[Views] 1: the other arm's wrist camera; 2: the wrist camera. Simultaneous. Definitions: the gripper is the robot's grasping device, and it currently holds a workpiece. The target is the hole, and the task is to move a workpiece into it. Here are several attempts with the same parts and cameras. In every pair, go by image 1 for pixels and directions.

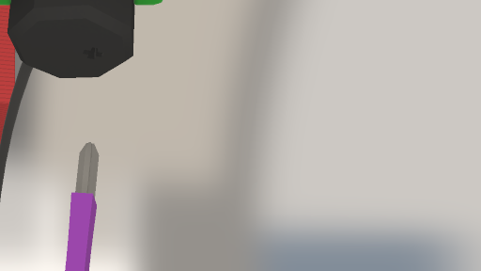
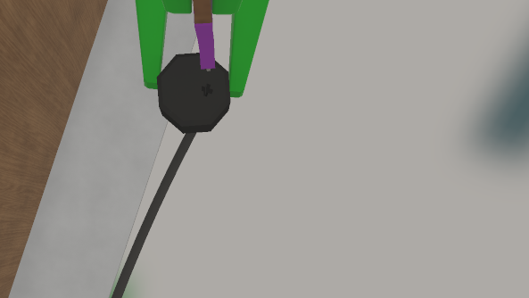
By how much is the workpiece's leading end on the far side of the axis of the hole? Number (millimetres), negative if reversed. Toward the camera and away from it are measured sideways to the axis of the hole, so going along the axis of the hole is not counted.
-1.2
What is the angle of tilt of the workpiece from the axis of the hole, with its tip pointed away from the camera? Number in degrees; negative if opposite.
1

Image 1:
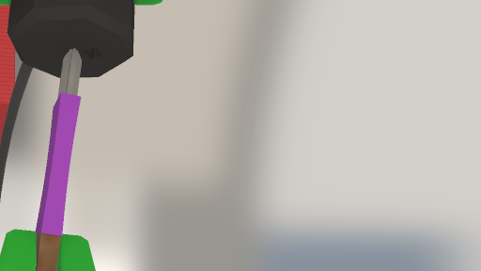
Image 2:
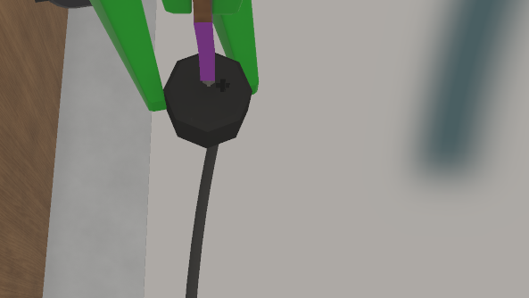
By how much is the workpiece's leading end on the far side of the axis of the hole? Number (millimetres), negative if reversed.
-1.3
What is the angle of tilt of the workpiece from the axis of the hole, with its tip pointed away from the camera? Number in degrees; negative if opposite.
-4

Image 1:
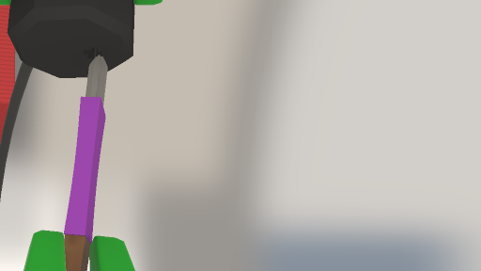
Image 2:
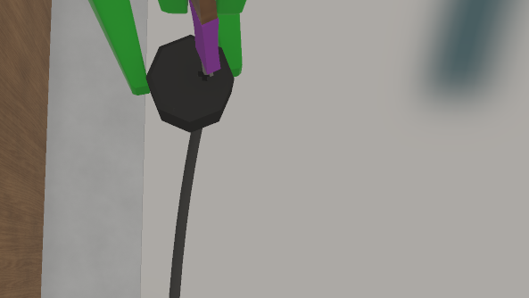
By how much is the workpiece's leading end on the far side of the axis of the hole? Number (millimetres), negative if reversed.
0.4
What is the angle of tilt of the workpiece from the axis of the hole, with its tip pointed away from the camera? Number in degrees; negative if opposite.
1

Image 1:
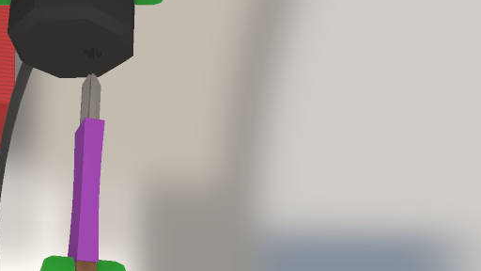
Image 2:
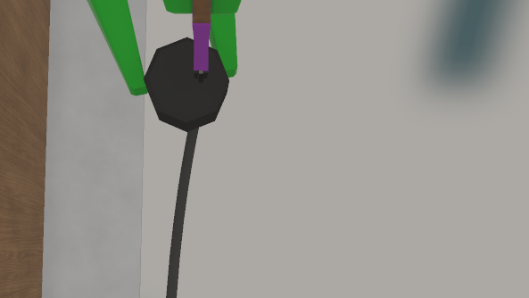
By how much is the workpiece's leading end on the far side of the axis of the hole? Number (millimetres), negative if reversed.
0.0
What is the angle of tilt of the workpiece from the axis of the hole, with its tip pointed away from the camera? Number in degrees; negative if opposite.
0

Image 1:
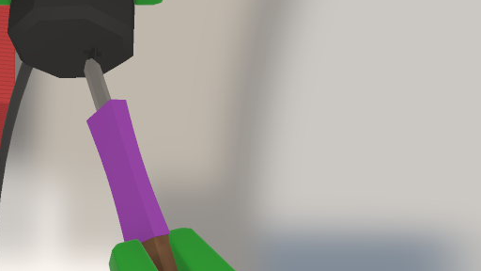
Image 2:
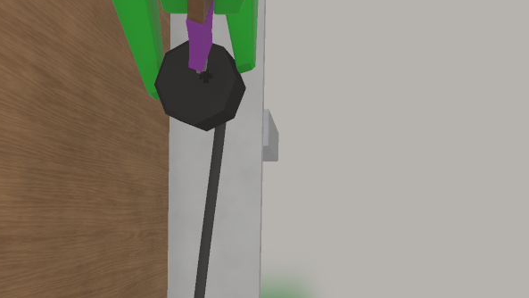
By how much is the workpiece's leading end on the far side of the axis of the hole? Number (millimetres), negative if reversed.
-1.6
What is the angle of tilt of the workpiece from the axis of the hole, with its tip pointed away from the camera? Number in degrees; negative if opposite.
-1
